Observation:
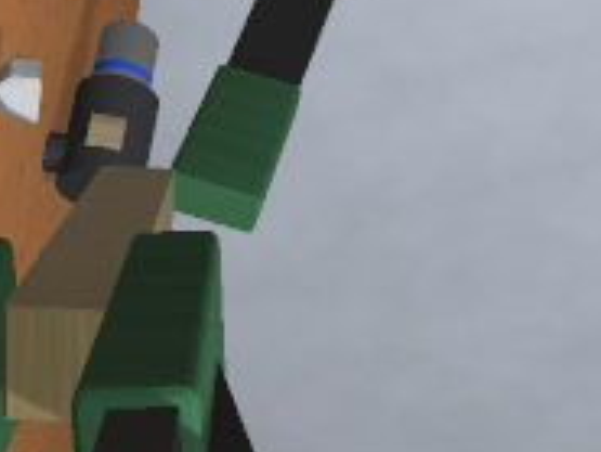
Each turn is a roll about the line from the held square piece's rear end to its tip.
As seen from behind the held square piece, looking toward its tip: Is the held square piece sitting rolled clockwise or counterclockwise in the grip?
clockwise
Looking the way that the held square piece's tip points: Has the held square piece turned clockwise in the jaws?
yes
